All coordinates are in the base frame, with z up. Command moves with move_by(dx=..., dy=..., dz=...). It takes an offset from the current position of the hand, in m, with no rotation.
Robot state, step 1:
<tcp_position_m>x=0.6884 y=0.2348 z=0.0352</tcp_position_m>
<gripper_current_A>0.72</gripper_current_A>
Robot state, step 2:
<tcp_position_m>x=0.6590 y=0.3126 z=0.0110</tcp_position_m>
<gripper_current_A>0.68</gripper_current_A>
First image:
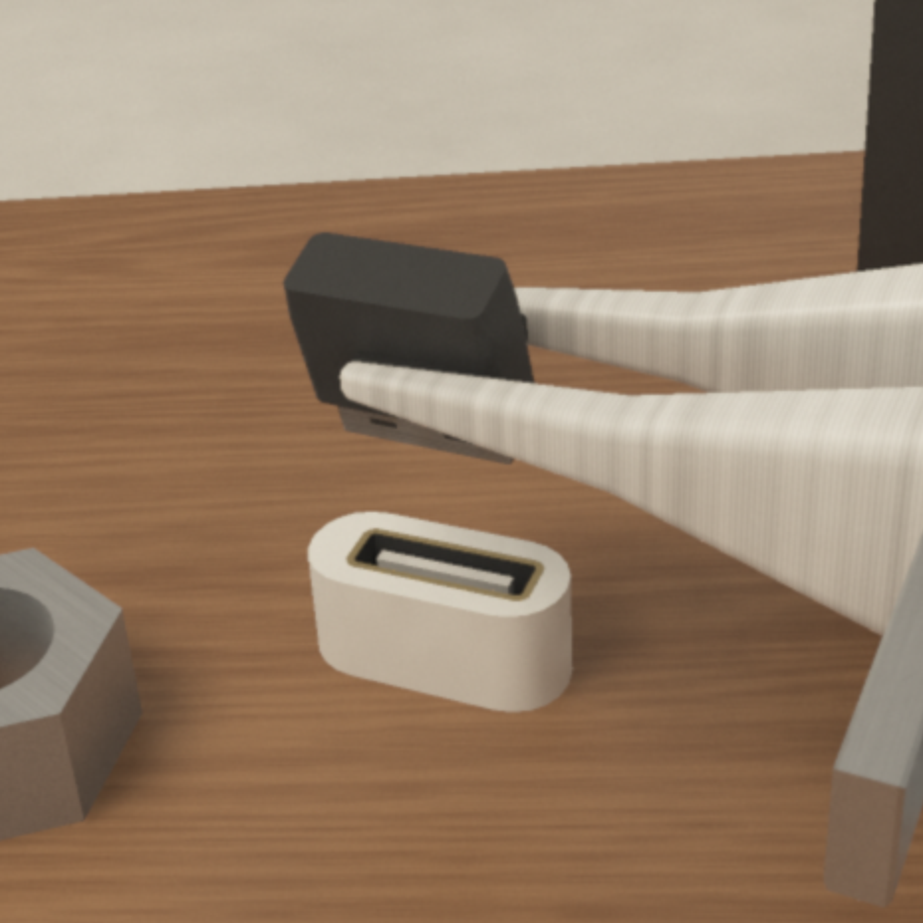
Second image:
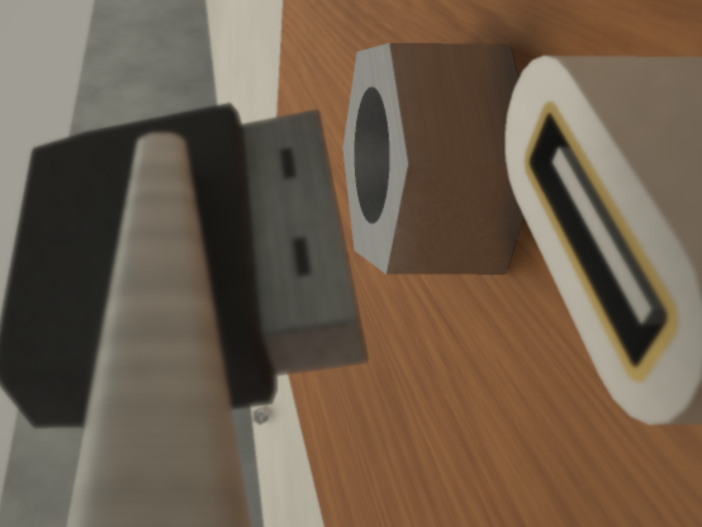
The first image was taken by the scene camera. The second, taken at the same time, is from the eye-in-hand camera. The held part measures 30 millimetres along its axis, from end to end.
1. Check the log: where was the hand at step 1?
x=0.6884 y=0.2348 z=0.0352
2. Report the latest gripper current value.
0.68 A
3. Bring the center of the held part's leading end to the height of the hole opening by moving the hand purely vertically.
move_by(dx=0.0000, dy=0.0000, dz=-0.0233)
